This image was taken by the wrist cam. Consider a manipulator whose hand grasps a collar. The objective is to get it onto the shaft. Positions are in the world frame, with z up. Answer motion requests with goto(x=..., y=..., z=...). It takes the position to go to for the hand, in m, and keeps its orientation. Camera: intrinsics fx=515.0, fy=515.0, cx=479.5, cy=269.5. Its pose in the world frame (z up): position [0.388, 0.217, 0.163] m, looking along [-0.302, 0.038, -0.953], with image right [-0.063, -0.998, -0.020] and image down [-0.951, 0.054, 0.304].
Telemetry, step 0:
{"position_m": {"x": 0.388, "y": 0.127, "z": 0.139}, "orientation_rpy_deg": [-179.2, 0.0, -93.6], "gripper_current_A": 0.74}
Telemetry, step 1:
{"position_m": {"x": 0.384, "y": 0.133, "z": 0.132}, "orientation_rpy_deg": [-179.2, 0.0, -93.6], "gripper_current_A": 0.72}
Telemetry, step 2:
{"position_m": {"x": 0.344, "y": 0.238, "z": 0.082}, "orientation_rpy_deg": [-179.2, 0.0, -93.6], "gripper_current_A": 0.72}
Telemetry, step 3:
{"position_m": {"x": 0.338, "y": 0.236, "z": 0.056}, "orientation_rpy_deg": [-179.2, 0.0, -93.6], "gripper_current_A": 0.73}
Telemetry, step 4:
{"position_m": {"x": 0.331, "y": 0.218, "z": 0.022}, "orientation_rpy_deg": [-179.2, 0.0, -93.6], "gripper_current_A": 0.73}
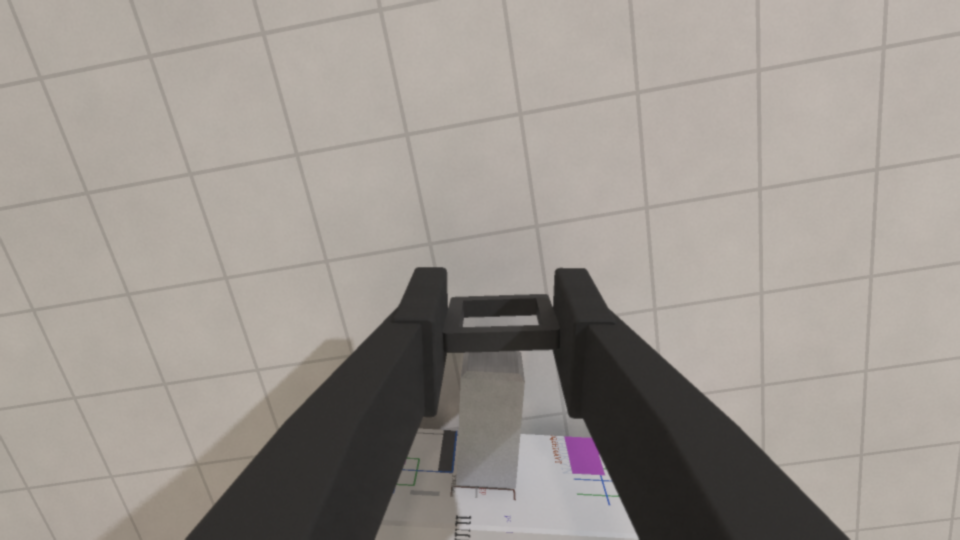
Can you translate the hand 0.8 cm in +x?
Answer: goto(x=0.339, y=0.218, z=0.022)

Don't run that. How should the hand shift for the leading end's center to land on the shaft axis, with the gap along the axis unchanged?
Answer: goto(x=0.331, y=0.220, z=0.023)

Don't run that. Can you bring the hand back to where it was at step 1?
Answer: goto(x=0.384, y=0.133, z=0.132)

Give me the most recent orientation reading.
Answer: [-179.2, 0.0, -93.6]
